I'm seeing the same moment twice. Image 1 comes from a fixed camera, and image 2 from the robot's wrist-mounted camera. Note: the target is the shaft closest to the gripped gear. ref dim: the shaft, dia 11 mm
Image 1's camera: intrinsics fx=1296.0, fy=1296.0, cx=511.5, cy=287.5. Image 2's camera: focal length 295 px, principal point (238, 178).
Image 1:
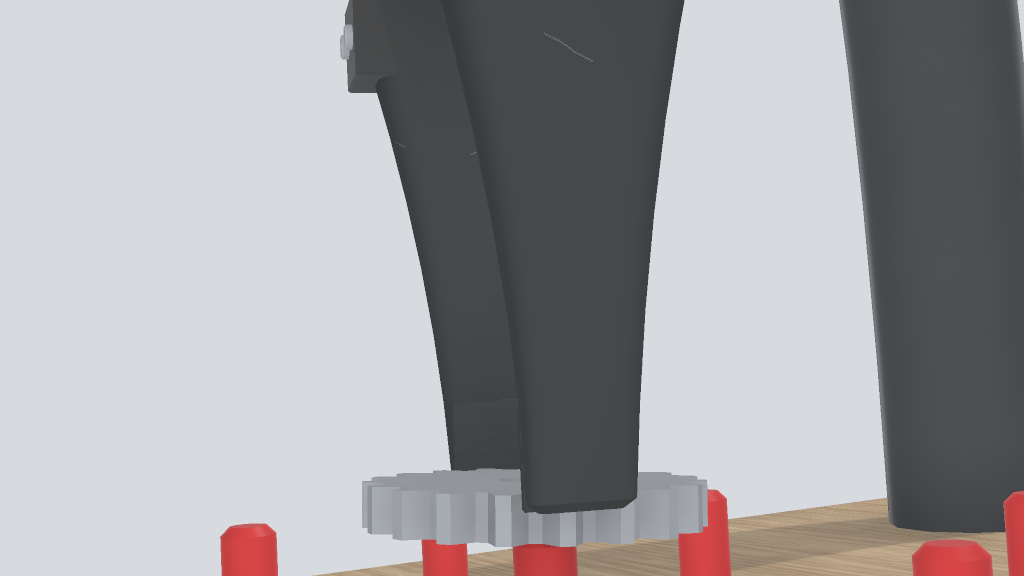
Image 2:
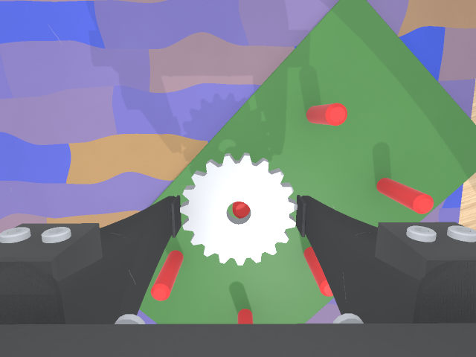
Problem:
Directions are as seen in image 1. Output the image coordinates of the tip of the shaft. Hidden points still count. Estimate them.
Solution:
(543, 533)

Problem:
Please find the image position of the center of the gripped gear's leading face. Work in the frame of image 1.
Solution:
(534, 524)

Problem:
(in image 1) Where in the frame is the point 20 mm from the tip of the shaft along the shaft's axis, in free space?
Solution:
(537, 416)

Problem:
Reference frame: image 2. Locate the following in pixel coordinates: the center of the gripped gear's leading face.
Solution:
(238, 207)

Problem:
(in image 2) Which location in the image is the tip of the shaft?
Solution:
(242, 210)

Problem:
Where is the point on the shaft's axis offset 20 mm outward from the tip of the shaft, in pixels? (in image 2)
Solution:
(243, 223)

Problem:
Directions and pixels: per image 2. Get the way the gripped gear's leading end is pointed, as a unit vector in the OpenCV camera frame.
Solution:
[0.01, -0.25, 0.97]

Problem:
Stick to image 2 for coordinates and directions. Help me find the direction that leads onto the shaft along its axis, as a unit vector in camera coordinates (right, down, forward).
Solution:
[0.00, -0.21, 0.98]

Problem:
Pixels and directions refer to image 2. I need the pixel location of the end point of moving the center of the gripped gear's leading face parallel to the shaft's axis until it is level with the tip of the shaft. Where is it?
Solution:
(238, 206)

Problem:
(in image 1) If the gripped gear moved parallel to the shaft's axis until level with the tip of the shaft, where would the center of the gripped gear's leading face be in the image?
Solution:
(535, 535)

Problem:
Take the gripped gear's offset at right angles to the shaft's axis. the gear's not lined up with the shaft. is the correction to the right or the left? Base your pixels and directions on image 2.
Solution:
to the right

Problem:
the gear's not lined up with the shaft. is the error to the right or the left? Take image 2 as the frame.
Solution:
to the left

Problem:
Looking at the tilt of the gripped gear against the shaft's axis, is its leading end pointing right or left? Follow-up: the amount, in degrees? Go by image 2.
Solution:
0 degrees

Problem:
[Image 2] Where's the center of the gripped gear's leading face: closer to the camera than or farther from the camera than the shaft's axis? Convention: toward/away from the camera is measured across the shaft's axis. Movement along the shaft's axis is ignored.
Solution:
closer

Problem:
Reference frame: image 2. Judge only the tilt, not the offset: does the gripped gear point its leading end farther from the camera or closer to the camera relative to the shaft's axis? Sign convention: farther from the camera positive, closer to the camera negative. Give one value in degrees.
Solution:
-3

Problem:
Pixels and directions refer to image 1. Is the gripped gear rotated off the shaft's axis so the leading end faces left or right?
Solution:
left

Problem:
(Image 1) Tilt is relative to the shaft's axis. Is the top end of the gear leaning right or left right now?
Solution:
Right
